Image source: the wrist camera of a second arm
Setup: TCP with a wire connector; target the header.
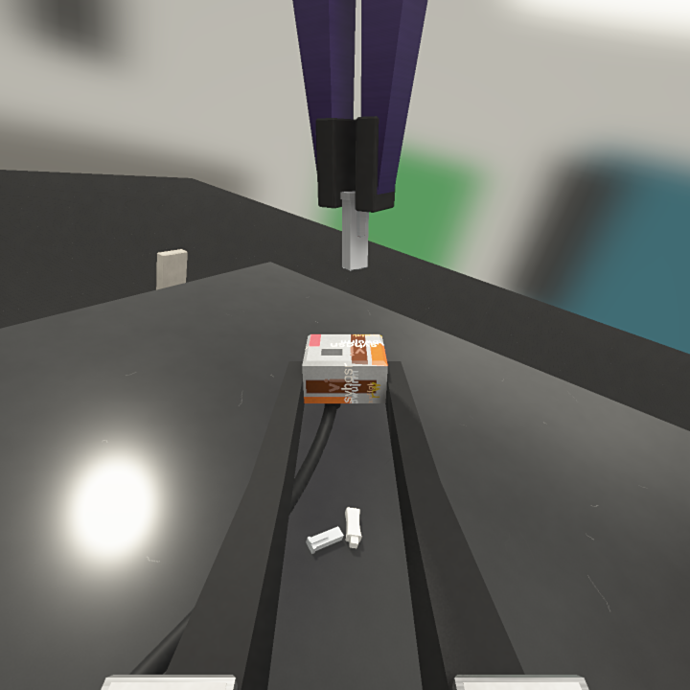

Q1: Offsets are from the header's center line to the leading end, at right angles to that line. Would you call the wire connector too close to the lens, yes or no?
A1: No
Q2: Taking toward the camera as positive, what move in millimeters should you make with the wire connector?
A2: 7.9 mm
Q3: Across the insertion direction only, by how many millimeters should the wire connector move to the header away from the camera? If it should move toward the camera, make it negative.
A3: -7.9 mm
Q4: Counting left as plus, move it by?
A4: 7.7 mm
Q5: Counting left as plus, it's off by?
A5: -7.7 mm
